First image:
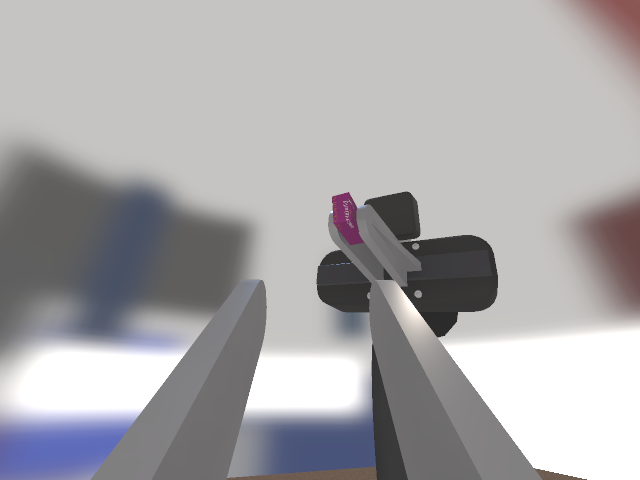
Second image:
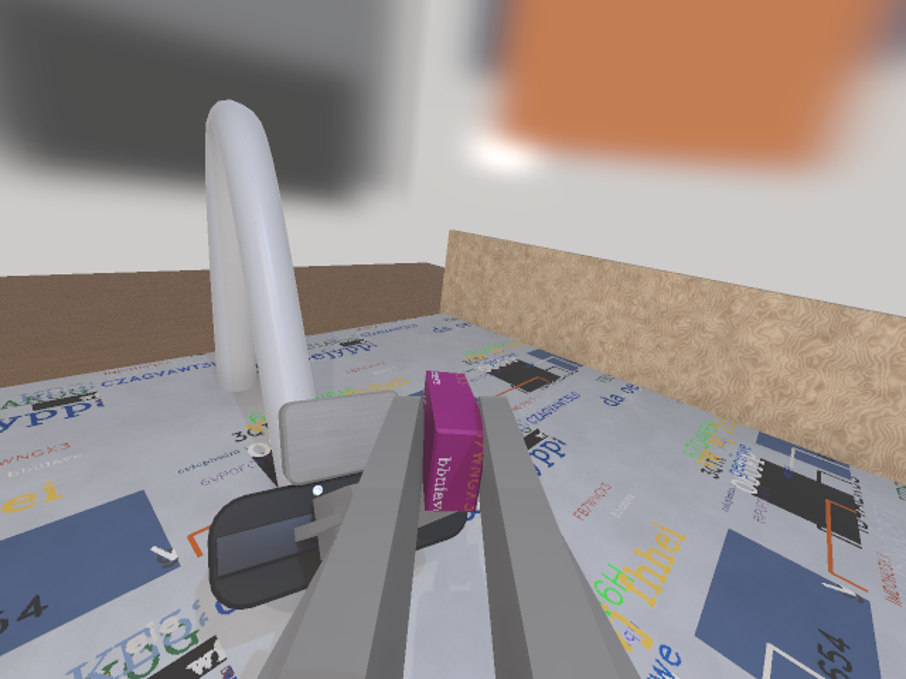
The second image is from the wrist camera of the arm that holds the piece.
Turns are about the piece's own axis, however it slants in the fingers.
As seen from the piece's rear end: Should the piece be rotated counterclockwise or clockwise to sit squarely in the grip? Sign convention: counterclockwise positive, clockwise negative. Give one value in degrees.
+7
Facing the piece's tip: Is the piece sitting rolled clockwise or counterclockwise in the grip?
Counterclockwise
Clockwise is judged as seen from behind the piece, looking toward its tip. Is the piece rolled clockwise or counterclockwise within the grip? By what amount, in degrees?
Clockwise, 7 deg
